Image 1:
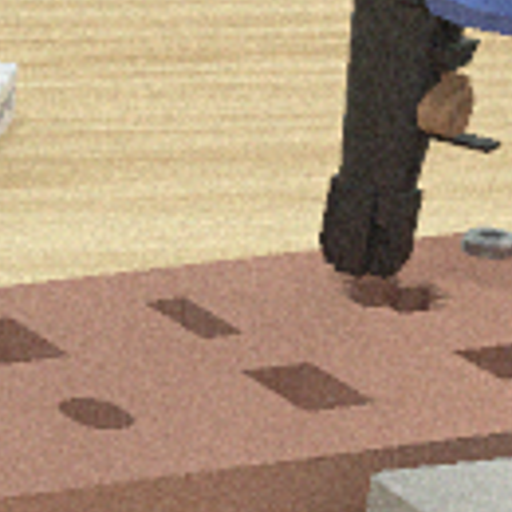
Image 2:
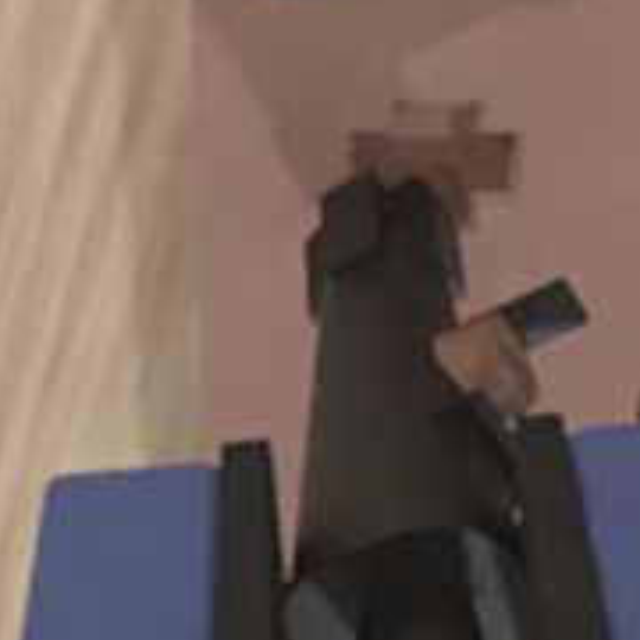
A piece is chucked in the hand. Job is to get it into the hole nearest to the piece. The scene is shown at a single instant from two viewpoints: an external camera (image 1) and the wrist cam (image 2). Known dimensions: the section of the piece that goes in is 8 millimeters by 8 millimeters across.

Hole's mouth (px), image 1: x=395, y=293
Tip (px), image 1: x=361, y=268
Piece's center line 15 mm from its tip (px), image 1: x=390, y=113
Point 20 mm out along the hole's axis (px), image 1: x=421, y=86
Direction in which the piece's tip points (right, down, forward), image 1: [-0.09, 0.91, 0.40]
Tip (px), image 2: x=379, y=213
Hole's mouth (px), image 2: x=434, y=168
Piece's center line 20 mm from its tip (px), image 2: x=400, y=457
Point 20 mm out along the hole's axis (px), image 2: x=465, y=428
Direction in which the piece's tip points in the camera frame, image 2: [-0.09, -0.60, 0.79]
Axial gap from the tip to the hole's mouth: 2 mm
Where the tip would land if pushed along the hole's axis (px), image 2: x=377, y=194
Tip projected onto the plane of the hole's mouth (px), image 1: x=359, y=285

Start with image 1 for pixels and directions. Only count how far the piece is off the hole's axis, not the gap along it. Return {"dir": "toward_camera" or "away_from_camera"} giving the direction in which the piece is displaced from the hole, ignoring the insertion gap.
{"dir": "away_from_camera"}

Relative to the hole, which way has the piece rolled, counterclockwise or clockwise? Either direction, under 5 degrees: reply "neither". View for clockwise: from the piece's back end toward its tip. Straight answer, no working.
Counterclockwise

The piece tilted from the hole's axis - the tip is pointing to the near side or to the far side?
Near side
